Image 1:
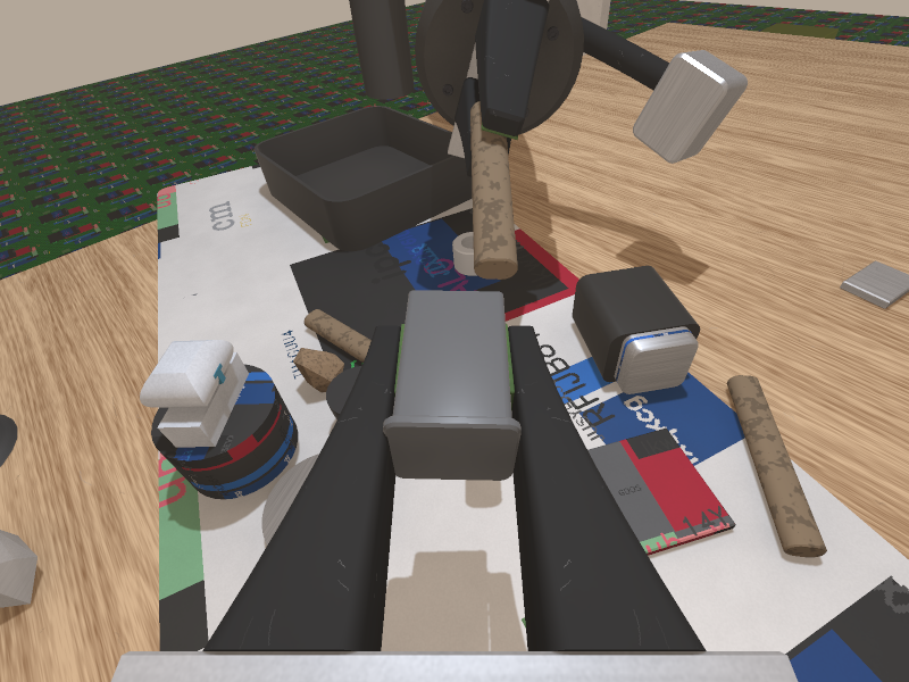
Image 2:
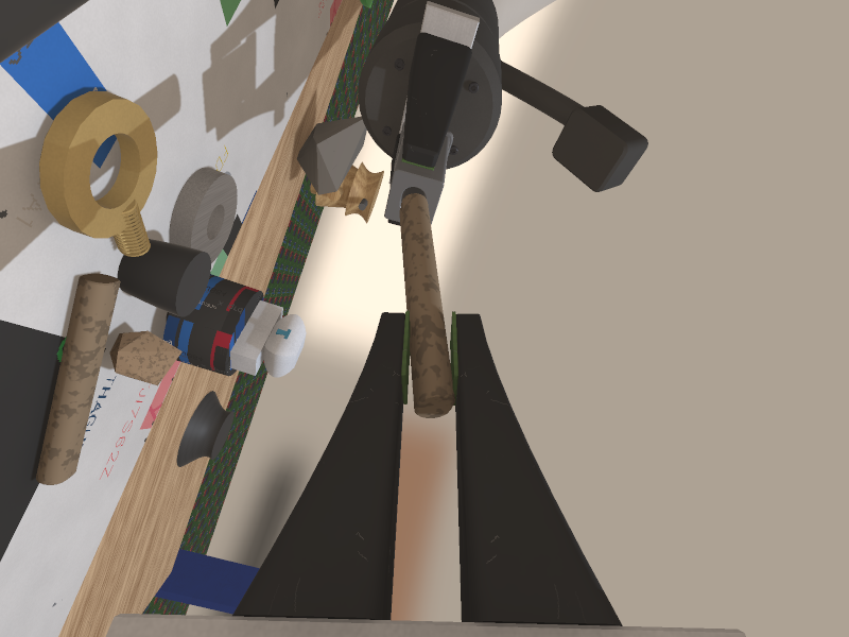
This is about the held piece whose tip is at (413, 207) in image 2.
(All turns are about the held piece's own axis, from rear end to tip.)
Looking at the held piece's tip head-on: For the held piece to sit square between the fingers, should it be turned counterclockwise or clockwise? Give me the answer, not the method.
Clockwise

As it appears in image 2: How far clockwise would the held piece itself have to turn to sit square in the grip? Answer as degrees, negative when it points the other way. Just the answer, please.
-12

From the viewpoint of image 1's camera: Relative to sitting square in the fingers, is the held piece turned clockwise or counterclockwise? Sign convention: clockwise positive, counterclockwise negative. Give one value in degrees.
-12

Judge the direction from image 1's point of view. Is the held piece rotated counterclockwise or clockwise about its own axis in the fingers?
Counterclockwise
